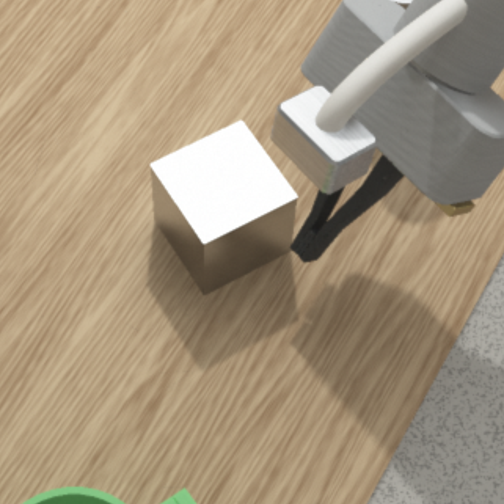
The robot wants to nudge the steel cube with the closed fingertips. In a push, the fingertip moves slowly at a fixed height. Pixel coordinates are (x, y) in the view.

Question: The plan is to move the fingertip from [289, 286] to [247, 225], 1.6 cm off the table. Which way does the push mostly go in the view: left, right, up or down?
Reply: up

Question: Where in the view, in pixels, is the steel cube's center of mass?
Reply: [222, 208]

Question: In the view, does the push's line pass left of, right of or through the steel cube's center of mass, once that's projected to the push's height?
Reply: Right of it

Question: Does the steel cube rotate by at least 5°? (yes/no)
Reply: yes
